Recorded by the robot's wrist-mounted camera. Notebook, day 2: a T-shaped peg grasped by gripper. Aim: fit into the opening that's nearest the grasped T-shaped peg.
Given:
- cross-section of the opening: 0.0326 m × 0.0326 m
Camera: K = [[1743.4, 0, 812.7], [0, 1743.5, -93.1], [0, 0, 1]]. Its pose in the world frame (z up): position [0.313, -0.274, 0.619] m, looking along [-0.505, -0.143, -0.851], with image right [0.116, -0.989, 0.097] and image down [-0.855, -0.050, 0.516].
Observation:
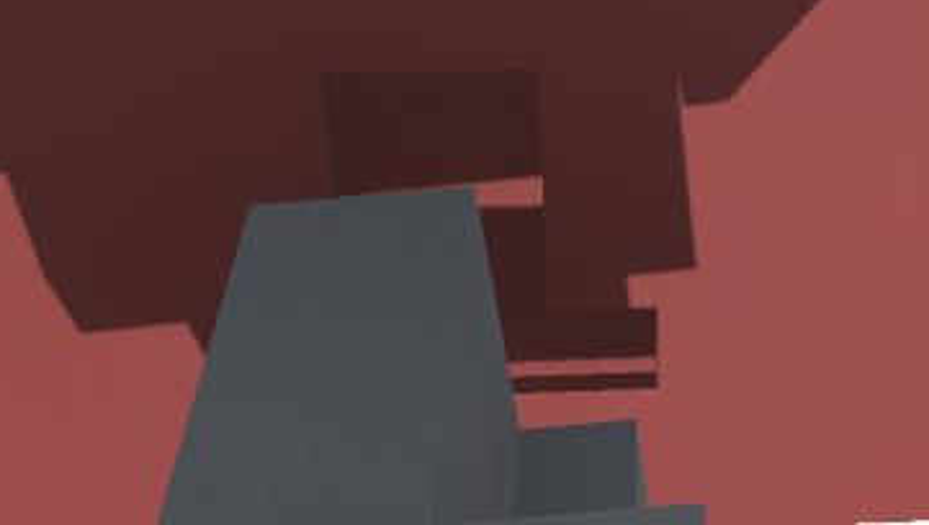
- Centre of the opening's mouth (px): (443, 244)
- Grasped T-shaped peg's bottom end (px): (402, 366)
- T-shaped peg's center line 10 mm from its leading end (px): (384, 477)
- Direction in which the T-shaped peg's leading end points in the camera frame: [-0.08, -0.52, 0.85]
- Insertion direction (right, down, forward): [-0.10, -0.52, 0.85]
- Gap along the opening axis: 10.2 mm
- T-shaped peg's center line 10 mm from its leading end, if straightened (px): (387, 477)
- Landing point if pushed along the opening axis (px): (416, 269)

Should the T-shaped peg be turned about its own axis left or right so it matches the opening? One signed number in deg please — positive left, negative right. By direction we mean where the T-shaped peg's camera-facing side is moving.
-5

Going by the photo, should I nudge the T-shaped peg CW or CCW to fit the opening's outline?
Nudge it 5° CW.

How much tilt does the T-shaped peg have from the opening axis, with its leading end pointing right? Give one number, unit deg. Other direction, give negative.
1

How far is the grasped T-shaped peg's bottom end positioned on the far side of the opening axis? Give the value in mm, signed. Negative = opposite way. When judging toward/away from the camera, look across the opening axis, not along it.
2.8

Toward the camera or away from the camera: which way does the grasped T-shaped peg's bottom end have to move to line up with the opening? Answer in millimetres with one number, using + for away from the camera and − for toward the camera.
-2.8

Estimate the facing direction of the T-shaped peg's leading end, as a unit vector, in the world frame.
[0.00, -0.02, -1.00]

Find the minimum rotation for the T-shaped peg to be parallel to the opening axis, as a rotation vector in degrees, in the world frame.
[1, 0, 0]

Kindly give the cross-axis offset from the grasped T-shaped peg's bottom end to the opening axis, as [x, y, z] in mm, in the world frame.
[2.6, -2.0, 0.0]

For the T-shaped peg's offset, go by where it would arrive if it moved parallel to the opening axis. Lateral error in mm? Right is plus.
-1.8 mm

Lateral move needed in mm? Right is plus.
1.8 mm

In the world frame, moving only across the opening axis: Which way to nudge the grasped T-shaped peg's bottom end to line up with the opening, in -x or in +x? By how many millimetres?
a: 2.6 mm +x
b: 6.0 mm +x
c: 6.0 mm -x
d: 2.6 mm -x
a

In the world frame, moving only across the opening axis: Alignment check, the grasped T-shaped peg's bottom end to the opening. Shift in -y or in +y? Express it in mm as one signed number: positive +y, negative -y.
-2.0
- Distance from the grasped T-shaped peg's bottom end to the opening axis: 3.3 mm
